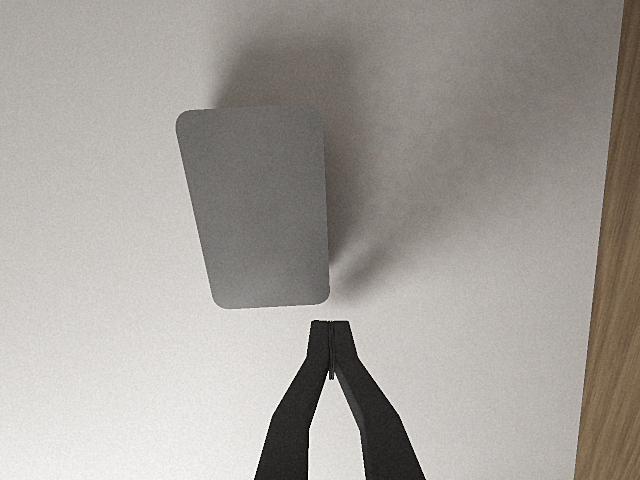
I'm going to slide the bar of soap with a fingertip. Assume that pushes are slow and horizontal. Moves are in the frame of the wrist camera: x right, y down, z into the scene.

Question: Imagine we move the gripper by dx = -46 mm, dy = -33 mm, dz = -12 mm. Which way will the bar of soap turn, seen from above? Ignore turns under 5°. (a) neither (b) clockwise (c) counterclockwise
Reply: b
